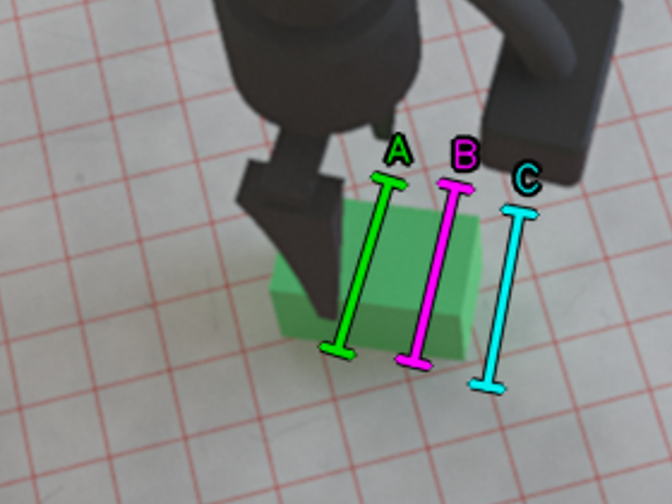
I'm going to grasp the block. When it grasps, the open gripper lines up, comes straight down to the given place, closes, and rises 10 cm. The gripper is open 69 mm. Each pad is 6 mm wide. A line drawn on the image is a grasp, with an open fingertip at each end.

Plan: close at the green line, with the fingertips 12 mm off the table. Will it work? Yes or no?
Yes
